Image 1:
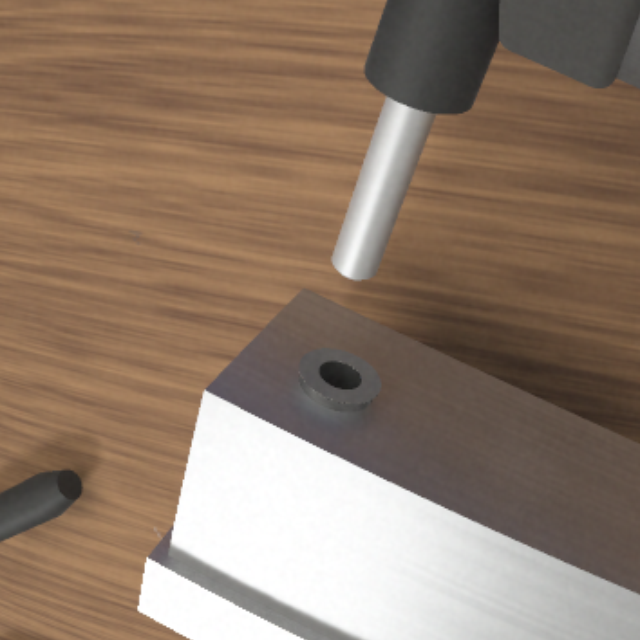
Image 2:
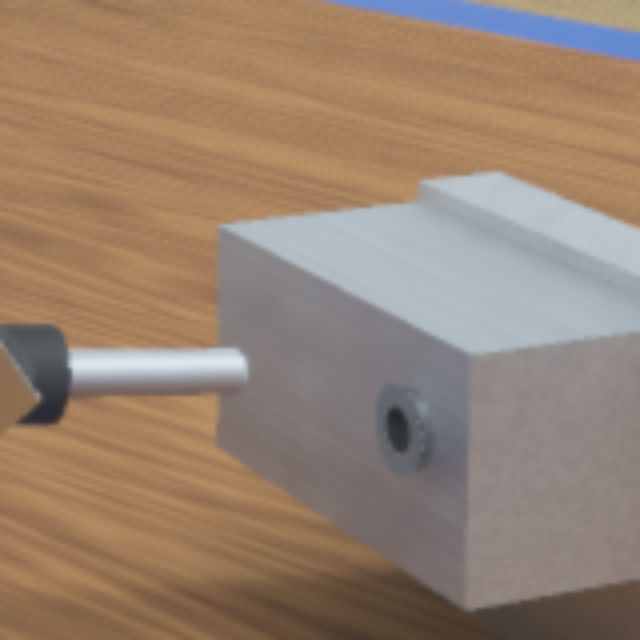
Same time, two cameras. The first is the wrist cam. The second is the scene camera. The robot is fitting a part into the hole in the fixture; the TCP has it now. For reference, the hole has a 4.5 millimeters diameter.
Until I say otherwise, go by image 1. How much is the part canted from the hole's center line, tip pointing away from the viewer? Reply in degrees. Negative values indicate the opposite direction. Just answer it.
+6.2
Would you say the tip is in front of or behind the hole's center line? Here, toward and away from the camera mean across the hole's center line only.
In front
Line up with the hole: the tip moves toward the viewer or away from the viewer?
Away
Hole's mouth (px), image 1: (340, 375)
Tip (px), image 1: (352, 269)
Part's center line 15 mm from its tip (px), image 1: (406, 117)
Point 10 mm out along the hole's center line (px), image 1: (368, 294)
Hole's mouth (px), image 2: (398, 429)
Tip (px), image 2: (241, 371)
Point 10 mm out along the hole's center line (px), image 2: (300, 444)
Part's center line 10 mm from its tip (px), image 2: (137, 373)
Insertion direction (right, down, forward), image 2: [0.90, -0.08, 0.43]
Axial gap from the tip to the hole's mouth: 16.3 mm
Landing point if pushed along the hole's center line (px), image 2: (402, 348)
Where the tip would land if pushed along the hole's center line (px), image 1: (304, 413)
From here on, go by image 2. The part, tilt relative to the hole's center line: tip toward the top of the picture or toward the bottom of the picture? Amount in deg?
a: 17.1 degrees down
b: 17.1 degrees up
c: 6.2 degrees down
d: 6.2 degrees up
c
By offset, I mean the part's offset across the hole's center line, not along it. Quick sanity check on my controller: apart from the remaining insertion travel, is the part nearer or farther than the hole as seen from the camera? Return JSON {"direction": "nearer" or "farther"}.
{"direction": "nearer"}
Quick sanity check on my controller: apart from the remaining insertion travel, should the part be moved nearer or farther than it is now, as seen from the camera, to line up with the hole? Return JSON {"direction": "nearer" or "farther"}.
{"direction": "farther"}
